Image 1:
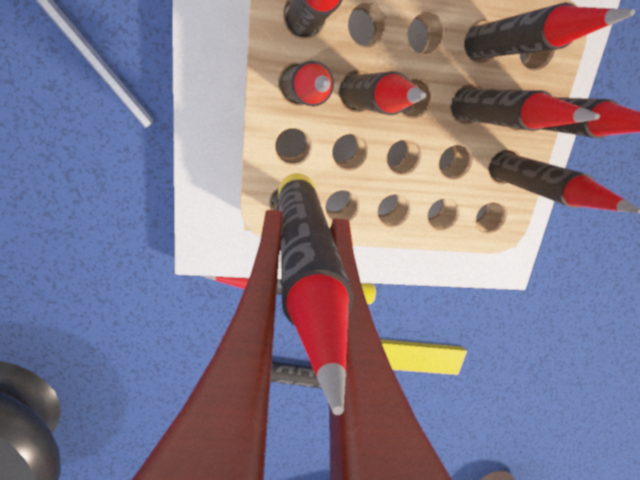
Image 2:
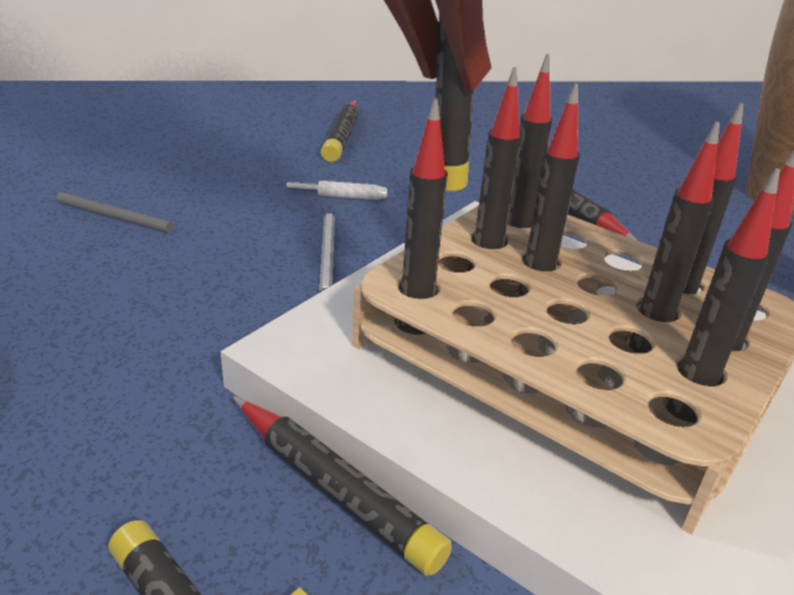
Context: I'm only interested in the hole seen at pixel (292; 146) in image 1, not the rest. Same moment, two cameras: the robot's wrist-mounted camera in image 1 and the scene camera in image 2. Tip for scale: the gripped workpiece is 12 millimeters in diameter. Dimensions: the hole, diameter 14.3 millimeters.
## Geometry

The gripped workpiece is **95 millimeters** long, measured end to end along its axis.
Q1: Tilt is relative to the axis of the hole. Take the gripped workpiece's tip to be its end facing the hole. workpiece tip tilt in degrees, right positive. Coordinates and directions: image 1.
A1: 2
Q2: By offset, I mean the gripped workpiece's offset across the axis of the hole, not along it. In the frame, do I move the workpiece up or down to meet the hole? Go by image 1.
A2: up
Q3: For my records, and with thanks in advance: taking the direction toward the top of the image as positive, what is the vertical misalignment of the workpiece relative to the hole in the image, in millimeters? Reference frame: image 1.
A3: -9.4 mm
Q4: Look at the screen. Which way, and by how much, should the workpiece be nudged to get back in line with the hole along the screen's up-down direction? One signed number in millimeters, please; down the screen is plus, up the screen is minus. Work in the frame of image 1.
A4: -9.4 mm
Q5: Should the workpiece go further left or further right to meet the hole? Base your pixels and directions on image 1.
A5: right
